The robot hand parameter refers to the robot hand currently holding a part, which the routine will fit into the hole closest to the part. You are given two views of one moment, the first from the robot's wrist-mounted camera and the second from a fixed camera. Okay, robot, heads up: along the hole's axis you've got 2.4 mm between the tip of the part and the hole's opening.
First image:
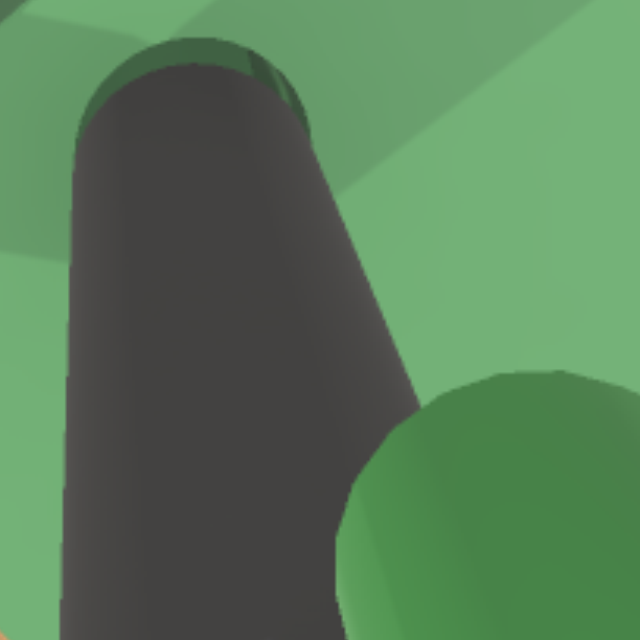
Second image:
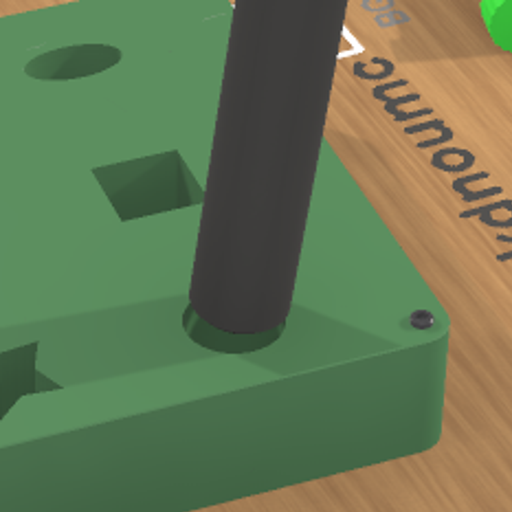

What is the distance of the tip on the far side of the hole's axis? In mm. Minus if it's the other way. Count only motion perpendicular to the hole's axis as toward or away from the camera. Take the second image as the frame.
1
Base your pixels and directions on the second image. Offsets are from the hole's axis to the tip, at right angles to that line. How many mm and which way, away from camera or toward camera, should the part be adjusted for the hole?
1 mm toward the camera.
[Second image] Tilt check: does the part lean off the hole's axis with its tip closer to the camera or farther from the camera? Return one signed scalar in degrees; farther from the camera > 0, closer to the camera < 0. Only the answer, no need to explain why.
1
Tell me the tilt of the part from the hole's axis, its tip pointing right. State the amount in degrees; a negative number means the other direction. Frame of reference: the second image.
-7
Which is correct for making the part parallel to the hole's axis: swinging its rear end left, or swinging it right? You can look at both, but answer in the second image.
left
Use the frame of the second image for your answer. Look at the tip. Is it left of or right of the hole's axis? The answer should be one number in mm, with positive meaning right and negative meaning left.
1
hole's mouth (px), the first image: (193, 155)
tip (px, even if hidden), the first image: (193, 175)
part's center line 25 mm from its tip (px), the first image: (214, 289)
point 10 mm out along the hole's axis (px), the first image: (217, 190)
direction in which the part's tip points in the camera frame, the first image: [0.00, -0.17, 0.99]
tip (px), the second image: (238, 307)
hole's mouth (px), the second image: (233, 320)
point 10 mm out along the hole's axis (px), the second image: (234, 276)
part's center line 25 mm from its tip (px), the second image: (257, 196)
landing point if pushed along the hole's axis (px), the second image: (238, 318)
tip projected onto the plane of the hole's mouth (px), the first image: (187, 167)
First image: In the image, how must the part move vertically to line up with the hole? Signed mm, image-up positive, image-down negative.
+1 mm
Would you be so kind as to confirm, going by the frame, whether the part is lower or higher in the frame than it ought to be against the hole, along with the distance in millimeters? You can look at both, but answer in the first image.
Lower, 1 mm
